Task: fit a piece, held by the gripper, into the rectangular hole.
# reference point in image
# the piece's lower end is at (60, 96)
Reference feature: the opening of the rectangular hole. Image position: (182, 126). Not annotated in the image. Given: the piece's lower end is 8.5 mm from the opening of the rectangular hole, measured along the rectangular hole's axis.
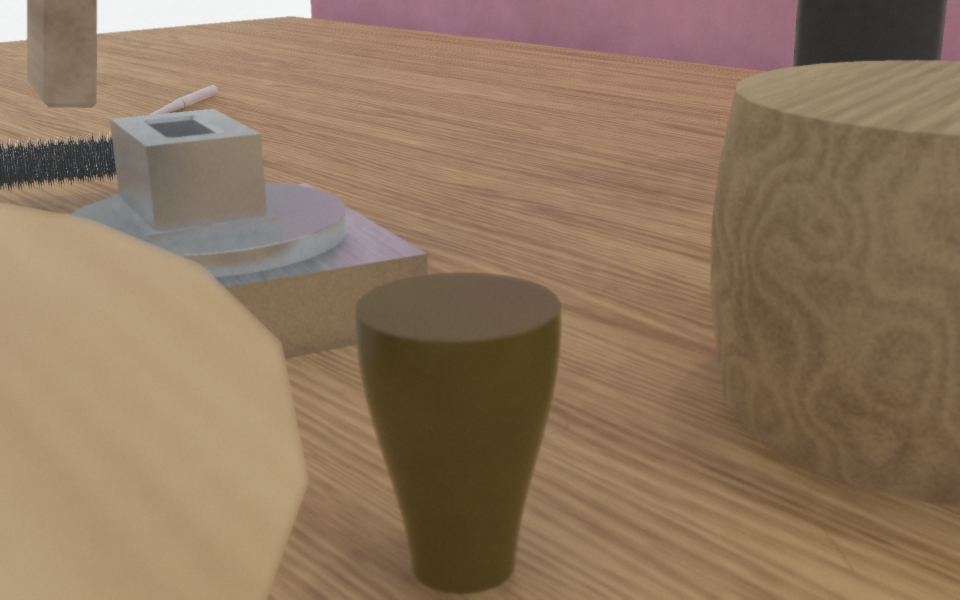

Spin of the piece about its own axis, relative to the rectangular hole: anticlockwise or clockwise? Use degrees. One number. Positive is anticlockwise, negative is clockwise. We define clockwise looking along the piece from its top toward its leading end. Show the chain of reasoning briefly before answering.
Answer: Across its leading end, its midline runs from (39, 95) to (81, 96)
Matched to the rectangular hole, that would run from (39, 95) to (82, 96)
So it's rolled about 1° anticlockwise
So: +1

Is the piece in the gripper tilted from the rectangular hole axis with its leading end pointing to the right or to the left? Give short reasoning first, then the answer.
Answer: Leading end at (60, 96)
20 mm back along its center line: (61, 16)
If it were straight, that would be at (49, 15)
The difference has a component of 11.1 px to the right
At about 4.28 px/mm, that's 11.1 / 4.28 = 2.6 mm
Its top leans asin(2.6 / 20) = 7° that way, so its leading end points to the left
So: Left

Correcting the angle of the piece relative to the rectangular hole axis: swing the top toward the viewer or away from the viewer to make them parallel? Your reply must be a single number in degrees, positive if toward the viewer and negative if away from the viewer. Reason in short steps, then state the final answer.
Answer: If it were straight, the piece would be seen about 81° from end-on
It's seen about 77° from end-on
Its top leans 81 - 77 = 4° toward the viewer, so its leading end points away from the viewer
So: -4

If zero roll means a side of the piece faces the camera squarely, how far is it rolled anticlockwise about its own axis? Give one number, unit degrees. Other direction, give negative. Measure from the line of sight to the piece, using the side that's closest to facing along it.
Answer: +10

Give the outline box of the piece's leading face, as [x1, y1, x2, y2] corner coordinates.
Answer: [31, 85, 91, 108]

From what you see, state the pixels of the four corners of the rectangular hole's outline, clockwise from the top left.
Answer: (146, 120), (193, 115), (220, 131), (170, 137)

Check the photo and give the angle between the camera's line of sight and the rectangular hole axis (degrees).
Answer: 80°

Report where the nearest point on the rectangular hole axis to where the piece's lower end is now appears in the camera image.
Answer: (179, 93)

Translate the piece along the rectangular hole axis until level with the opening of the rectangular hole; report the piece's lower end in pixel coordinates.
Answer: (65, 129)
